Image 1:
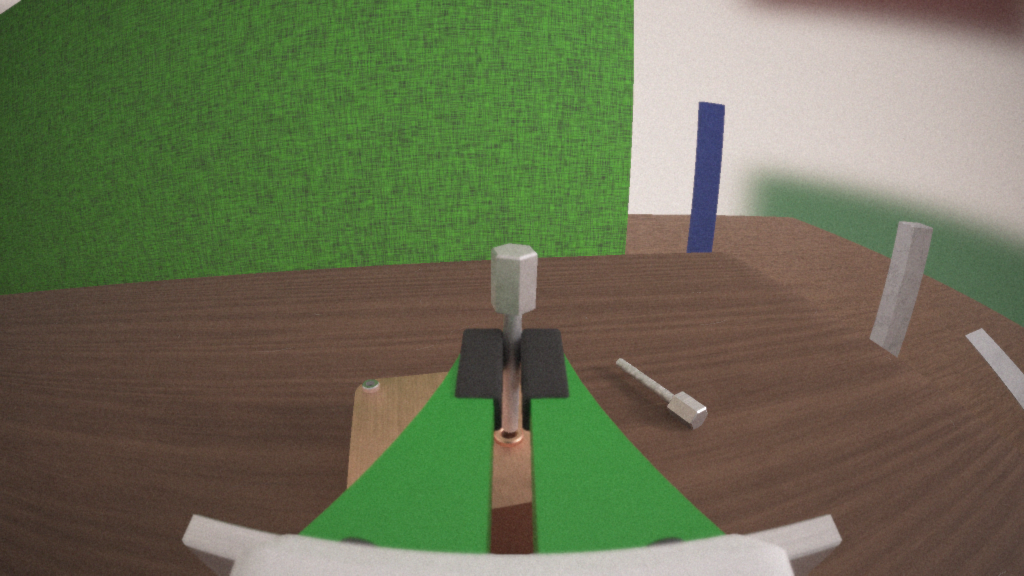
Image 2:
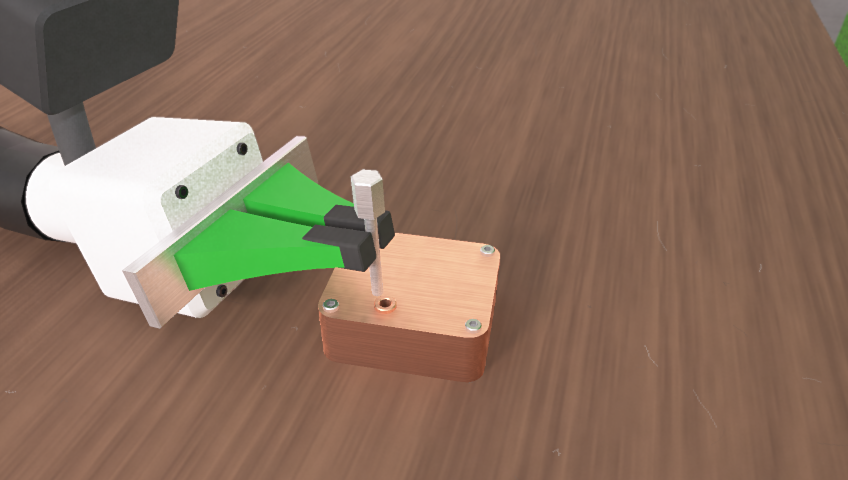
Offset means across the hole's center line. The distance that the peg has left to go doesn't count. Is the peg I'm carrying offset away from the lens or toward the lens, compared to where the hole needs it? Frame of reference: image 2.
It's offset away from the lens.

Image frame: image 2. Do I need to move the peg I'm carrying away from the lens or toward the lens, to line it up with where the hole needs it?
I need to move it toward the lens.

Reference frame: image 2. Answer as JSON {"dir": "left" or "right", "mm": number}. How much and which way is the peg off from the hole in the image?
{"dir": "left", "mm": 3}

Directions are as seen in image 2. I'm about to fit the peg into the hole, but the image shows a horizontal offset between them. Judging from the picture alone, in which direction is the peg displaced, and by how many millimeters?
Left, 3 mm.

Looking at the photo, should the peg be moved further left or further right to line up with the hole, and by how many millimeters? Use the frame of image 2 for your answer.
Further right, 3 mm

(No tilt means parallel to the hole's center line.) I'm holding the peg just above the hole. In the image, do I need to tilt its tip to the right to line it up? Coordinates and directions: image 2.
No

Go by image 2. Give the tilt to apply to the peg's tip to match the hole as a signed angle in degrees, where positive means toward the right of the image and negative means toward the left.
-2°

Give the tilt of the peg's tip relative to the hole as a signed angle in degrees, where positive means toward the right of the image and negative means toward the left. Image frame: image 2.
+2°
